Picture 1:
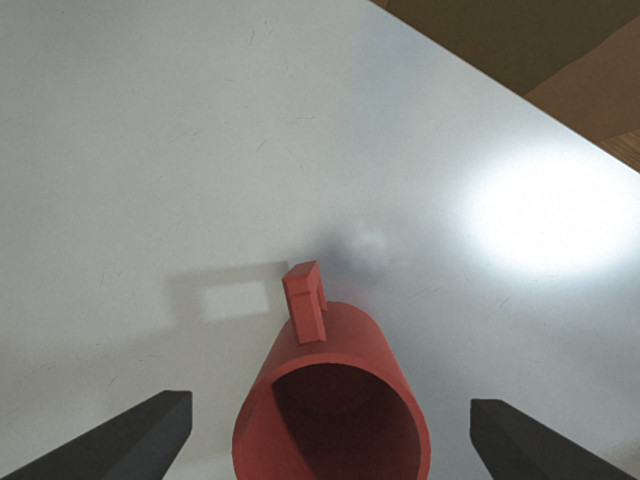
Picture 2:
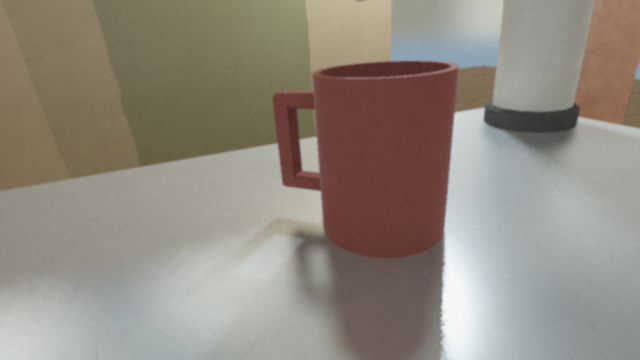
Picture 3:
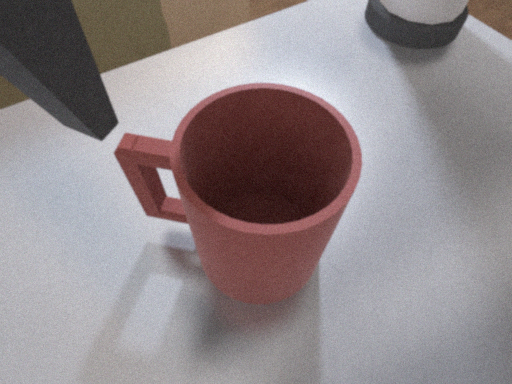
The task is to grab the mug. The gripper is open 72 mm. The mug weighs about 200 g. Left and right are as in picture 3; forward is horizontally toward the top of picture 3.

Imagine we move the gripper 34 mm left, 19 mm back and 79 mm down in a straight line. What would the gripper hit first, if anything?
Nothing
